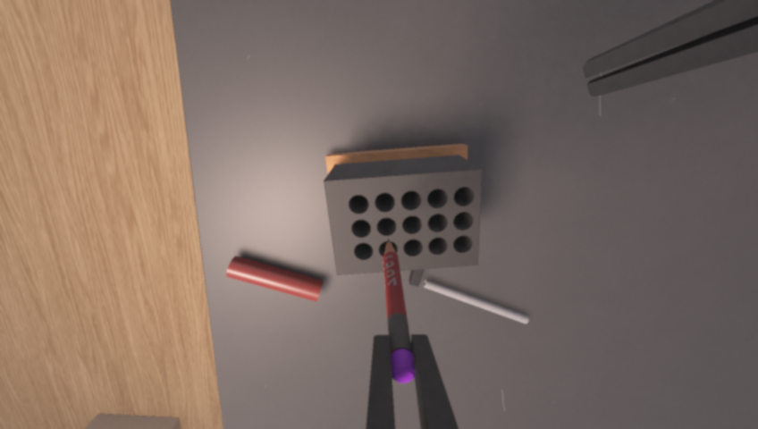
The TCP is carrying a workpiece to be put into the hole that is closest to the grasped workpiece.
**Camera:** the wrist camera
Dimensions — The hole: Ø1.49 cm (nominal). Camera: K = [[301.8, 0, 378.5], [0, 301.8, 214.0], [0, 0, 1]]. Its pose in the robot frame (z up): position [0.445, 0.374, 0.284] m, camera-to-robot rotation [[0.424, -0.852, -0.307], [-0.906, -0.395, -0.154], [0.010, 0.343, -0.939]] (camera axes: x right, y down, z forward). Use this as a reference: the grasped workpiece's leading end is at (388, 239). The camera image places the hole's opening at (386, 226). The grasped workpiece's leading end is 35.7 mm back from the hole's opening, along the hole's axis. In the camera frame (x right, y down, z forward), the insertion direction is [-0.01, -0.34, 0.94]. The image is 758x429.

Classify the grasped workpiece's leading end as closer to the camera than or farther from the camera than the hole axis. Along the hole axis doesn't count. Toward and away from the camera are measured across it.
closer
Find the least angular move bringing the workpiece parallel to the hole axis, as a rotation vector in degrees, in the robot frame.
[-5, 7, 0]
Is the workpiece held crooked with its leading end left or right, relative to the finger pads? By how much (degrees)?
left, 1.2°
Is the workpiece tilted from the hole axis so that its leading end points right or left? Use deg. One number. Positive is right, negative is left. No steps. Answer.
-0.5
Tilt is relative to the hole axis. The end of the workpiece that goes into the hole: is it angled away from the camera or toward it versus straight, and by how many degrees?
Toward the camera, 8.2°
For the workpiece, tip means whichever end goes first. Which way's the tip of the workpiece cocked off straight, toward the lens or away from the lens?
Toward
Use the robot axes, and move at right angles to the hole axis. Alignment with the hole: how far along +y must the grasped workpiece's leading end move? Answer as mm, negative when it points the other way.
-2.7
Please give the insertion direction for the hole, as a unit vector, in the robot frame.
[0.00, 0.00, -1.00]
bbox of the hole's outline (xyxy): [376, 217, 396, 235]
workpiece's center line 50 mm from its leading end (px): (394, 296)
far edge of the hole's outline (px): (387, 235)
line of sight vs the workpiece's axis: 33.1°
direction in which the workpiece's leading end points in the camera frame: [-0.03, -0.47, 0.88]
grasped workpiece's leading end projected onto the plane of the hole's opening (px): (386, 218)
